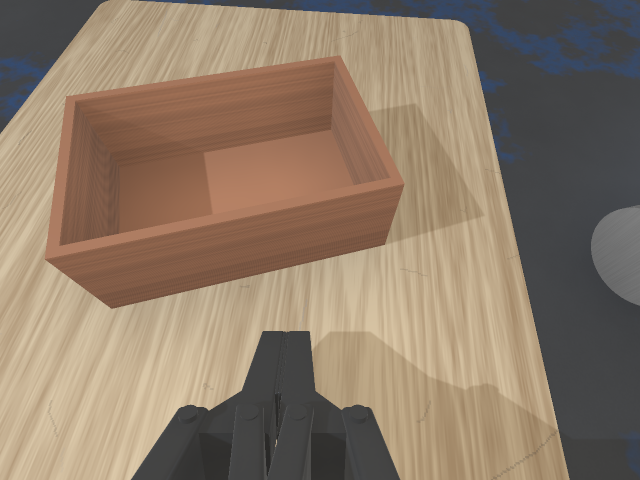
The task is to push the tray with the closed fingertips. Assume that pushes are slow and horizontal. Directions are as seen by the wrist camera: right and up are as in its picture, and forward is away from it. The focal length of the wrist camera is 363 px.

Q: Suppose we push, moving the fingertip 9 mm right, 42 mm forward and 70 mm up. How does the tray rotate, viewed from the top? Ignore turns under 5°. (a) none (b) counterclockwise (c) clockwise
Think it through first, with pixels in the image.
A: The push goes from (286, 351) to (313, 176).
In the image, it goes mostly up.
The center of mass is at (235, 182).
The push's line passes right of the center of mass.
Pushing up, right of the center of mass, turns it counterclockwise.
Answer: b
